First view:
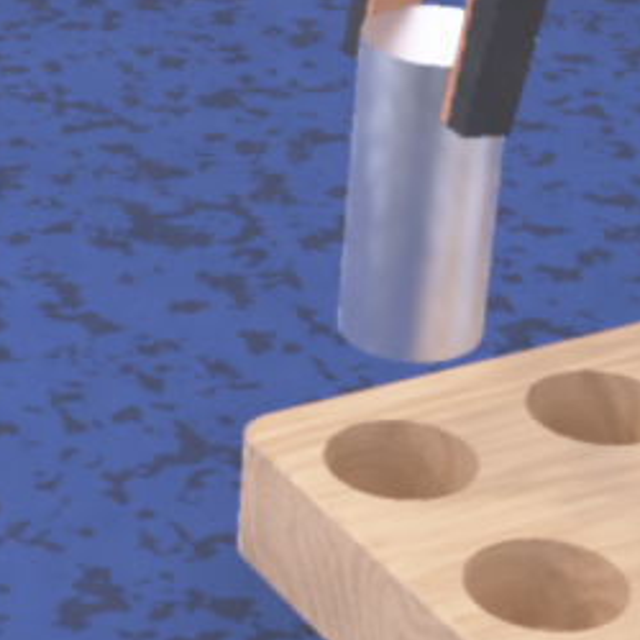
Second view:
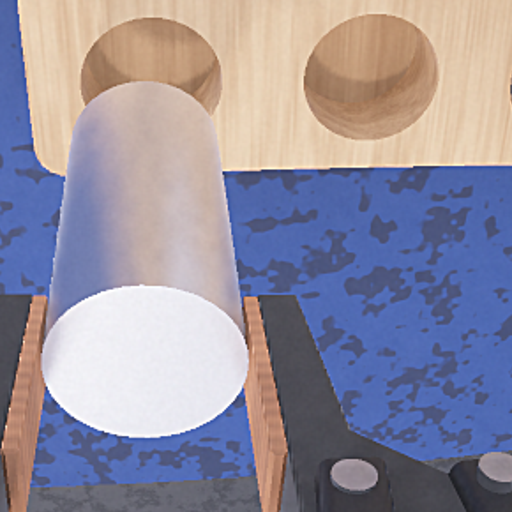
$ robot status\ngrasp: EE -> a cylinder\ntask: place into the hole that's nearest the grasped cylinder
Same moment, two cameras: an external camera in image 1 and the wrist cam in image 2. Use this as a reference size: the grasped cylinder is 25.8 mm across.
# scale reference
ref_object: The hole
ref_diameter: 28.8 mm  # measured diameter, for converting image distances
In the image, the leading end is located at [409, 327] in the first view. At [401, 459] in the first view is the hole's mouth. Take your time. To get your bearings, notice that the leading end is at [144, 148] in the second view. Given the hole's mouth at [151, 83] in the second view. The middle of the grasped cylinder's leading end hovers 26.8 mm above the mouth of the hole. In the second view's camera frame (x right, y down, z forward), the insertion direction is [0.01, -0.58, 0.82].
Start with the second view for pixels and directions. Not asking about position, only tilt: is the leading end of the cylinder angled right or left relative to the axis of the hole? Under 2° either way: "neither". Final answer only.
neither
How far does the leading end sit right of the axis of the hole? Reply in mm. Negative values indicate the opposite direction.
-1
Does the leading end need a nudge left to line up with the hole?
No
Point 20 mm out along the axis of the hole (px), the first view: [410, 364]
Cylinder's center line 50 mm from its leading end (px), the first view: [434, 67]
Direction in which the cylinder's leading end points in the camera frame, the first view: [-0.03, 0.86, 0.50]
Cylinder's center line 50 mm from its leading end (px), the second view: [144, 336]
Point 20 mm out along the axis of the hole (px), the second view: [151, 130]
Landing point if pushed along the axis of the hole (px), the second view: [144, 83]
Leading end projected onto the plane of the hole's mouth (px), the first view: [397, 455]
